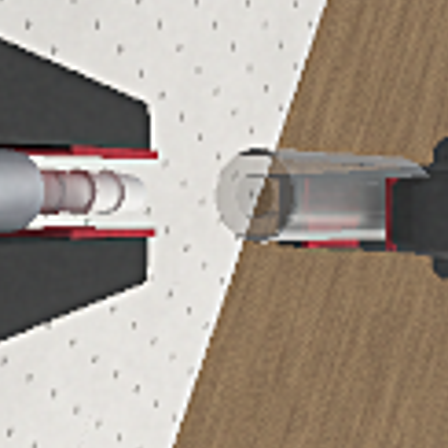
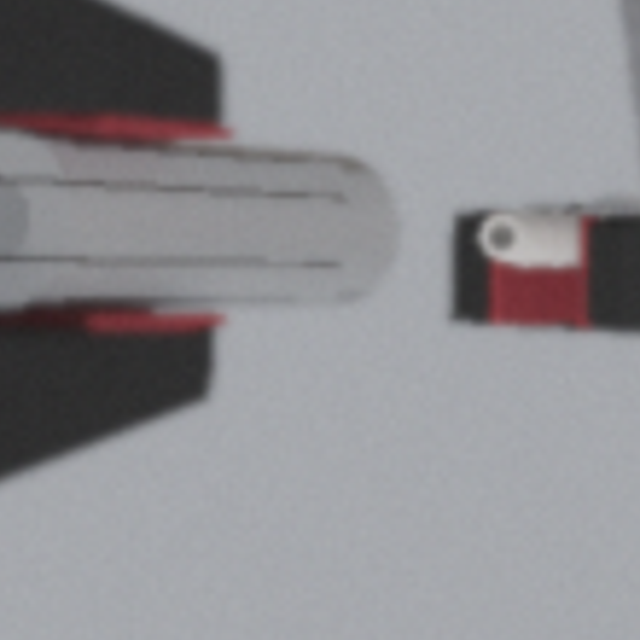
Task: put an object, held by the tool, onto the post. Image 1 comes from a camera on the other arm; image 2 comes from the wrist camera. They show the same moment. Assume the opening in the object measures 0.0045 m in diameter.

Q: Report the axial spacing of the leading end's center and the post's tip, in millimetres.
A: 25.1 mm
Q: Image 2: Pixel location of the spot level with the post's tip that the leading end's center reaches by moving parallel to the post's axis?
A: [501, 236]
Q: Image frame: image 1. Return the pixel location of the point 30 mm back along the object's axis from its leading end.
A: [370, 197]
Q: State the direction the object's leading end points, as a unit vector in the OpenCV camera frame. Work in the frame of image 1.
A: [-0.43, 0.00, -0.90]
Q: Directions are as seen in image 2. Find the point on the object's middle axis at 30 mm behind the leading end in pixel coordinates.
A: [74, 221]
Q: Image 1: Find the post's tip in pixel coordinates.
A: [131, 193]
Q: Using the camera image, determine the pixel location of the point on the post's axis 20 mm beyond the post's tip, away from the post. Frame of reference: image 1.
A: [232, 194]
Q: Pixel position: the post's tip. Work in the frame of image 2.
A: [501, 236]
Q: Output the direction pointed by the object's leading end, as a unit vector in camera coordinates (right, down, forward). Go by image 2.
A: [0.42, 0.01, 0.91]
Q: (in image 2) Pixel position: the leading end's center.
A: [334, 230]
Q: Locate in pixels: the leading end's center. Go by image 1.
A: [254, 195]
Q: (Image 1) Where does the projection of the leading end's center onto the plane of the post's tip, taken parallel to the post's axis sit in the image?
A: [131, 193]
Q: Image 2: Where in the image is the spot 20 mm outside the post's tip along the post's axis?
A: [371, 232]
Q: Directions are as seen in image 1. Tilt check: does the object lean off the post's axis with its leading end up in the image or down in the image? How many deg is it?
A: 0.0°
